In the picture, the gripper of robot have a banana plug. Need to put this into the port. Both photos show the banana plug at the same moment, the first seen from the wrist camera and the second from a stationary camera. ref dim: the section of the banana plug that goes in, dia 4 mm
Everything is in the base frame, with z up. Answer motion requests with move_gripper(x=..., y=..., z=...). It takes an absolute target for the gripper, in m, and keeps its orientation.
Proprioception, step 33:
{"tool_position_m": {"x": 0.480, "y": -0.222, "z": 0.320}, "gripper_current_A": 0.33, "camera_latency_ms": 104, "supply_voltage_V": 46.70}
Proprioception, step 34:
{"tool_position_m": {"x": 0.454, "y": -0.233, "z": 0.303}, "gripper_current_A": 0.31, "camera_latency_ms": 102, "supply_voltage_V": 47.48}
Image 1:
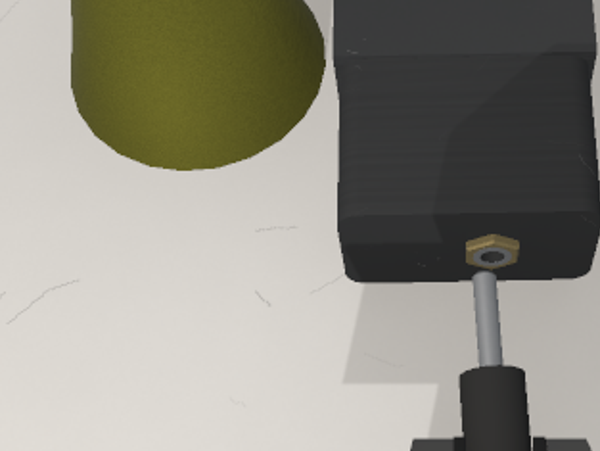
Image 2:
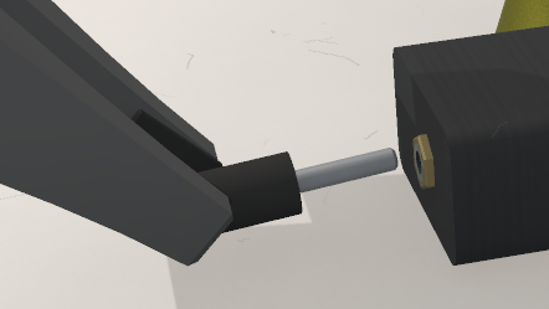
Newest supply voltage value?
47.48 V

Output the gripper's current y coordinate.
-0.233
